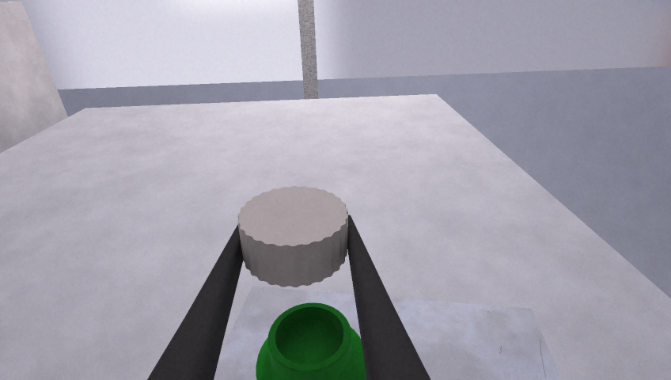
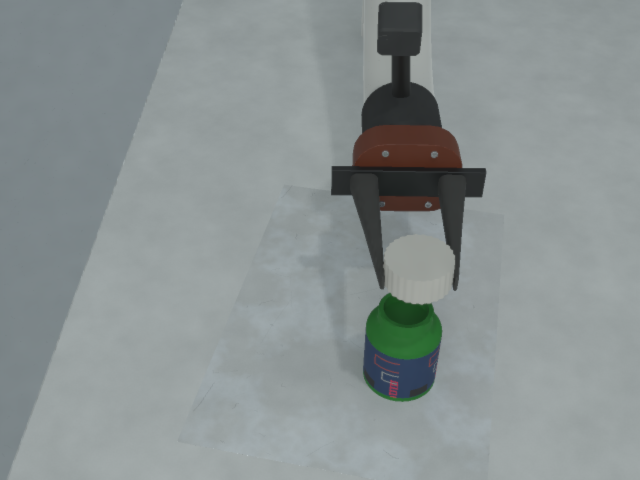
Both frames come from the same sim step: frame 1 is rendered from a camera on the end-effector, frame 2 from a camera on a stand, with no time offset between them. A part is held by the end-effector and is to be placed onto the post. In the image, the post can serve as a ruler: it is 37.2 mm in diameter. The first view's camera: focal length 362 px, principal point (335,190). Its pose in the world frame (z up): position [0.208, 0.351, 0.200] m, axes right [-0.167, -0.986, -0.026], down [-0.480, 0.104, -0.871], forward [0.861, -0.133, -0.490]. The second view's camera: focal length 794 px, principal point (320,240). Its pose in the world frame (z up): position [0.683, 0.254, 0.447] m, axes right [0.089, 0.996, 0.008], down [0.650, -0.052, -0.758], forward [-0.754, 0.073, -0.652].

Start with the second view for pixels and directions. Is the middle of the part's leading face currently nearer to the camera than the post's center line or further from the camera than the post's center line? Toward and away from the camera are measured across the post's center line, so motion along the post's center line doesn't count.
nearer

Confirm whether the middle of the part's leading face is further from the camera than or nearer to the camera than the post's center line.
nearer

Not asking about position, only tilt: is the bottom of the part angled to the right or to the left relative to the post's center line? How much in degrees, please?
1.9 deg right
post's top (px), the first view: (309,333)
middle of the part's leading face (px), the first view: (295,250)
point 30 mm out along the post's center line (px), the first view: (305,283)
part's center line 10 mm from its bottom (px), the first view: (294,230)
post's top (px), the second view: (406,308)
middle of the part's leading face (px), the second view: (417,279)
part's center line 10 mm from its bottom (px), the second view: (418,267)
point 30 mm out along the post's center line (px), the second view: (409,275)
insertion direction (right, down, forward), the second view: [-0.01, 0.76, 0.65]
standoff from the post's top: 38 mm
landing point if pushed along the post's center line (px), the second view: (412,321)
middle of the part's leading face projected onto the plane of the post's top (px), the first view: (302,313)

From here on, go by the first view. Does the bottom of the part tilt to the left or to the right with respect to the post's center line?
left

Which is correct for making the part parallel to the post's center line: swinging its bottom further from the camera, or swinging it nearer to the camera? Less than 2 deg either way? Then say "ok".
ok
